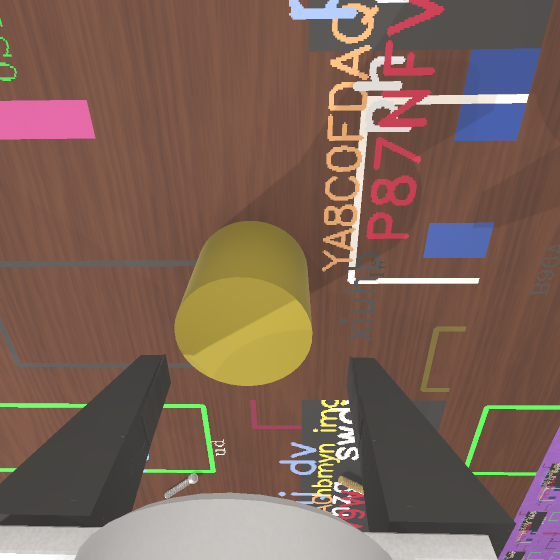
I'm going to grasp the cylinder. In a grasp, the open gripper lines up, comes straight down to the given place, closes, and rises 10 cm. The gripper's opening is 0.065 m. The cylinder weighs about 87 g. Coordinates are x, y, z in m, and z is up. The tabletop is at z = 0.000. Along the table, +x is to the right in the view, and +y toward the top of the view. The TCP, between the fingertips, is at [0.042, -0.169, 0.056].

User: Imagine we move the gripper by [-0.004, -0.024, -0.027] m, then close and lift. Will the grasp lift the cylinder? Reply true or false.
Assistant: false

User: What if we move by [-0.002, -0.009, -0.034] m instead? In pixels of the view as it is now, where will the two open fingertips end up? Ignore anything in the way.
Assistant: [185, 330] and [332, 332]

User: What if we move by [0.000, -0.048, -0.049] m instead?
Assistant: [203, 370] and [328, 372]

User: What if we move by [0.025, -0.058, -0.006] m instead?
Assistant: [244, 457] and [391, 459]

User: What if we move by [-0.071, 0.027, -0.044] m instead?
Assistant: [17, 246] and [171, 248]

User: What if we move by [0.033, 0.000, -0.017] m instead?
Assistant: [262, 339] and [427, 341]

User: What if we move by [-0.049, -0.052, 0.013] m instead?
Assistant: [55, 485] and [216, 488]

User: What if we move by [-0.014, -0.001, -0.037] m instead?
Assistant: [156, 311] and [304, 313]
